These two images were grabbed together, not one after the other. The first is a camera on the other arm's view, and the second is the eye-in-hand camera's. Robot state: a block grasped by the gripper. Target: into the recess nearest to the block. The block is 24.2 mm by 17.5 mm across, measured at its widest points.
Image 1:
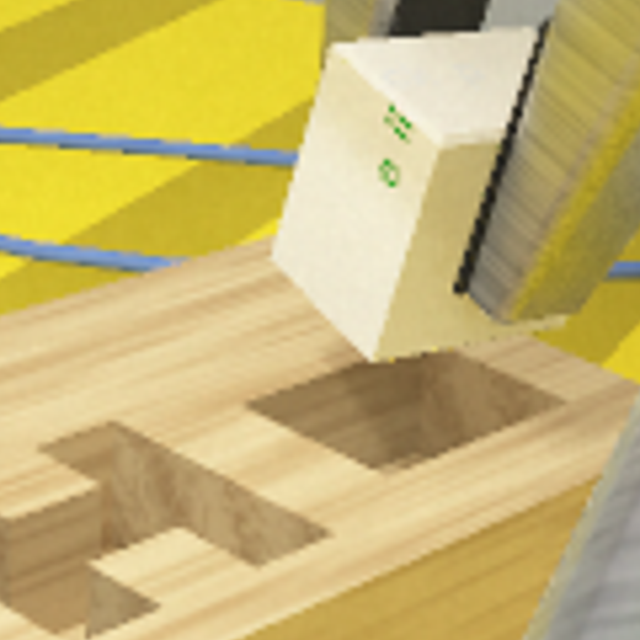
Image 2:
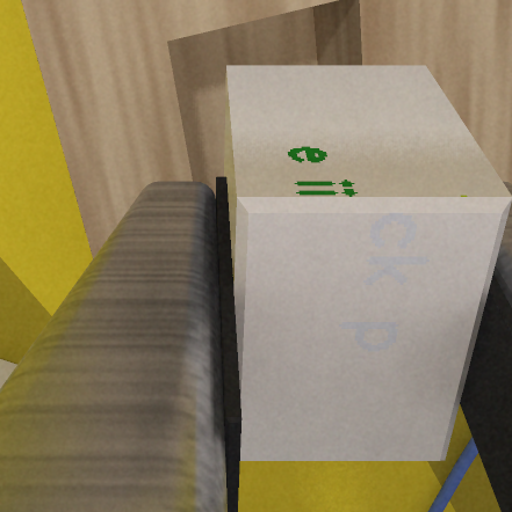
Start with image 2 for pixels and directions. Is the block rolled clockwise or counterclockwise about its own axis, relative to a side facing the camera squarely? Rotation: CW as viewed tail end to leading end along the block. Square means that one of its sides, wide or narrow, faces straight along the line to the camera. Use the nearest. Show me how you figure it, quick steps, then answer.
Across its leading end, its midline runs from (231, 183) to (395, 183)
Square to the camera, that would run from (234, 204) to (395, 162)
So it's rolled about 17° clockwise
Answer: clockwise
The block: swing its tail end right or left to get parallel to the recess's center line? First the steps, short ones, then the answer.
Leading end at (313, 183)
20 mm back along its center line: (344, 307)
If it were straight, that would be at (409, 290)
The difference has a component of 59.9 px left
At about 12.19 px/mm, that's 59.9 / 12.19 = 4.9 mm
Its tail end leans asin(4.9 / 20) = 14° that way, so its leading end points right
Answer: right
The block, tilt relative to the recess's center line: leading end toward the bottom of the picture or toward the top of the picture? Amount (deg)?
up, 3 degrees
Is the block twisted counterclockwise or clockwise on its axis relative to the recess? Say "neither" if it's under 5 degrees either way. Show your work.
Across its leading end, its midline runs from (231, 183) to (395, 183)
Matched to the recess, that would run from (231, 195) to (396, 172)
So it's rolled about 9° clockwise
Answer: clockwise
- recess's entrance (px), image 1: (407, 403)
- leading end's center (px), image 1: (417, 298)
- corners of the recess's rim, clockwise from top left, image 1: (238, 404), (425, 337), (570, 401), (387, 477)
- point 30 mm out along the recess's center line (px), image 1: (429, 119)
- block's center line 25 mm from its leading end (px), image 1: (488, 80)
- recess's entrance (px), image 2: (278, 141)
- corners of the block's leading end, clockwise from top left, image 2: (234, 70), (414, 70), (380, 279), (228, 279)
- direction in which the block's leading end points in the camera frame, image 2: [0.00, -0.57, 0.82]
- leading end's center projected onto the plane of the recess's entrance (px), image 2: (274, 140)
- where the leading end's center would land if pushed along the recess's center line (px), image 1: (408, 405)
